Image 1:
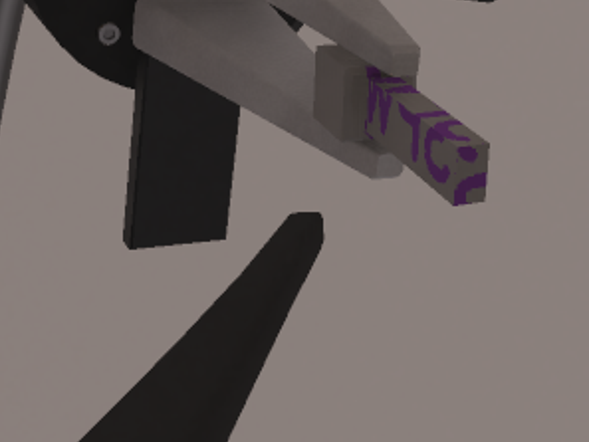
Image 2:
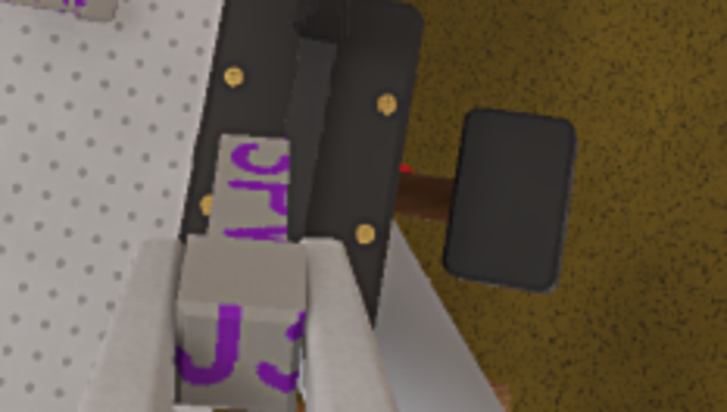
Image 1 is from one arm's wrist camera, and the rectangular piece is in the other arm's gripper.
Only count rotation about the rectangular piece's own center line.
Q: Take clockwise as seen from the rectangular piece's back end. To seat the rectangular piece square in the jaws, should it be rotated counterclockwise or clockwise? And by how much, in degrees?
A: 4 degrees counterclockwise
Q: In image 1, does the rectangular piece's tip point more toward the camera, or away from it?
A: toward
